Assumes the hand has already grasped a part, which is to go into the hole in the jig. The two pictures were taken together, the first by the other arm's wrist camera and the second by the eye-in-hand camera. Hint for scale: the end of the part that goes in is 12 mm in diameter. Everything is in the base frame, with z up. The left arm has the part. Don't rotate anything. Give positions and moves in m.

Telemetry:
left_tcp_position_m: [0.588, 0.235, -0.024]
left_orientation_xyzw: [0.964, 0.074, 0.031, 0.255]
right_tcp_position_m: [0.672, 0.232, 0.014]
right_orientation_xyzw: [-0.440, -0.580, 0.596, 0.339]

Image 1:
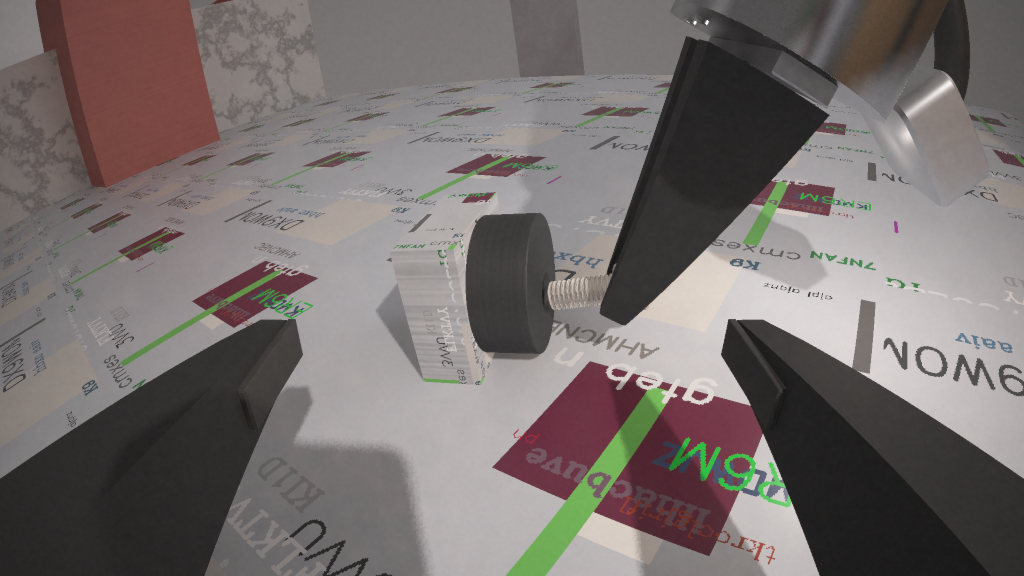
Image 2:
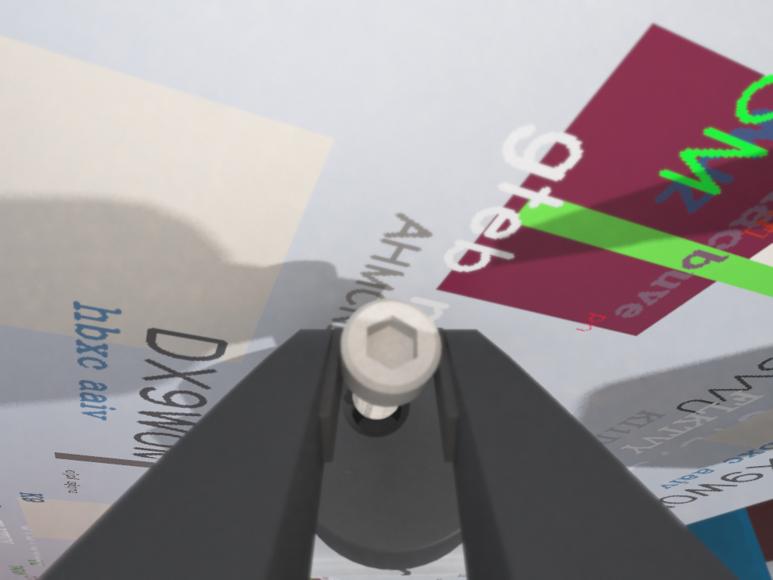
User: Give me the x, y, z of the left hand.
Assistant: [0.588, 0.235, -0.024]
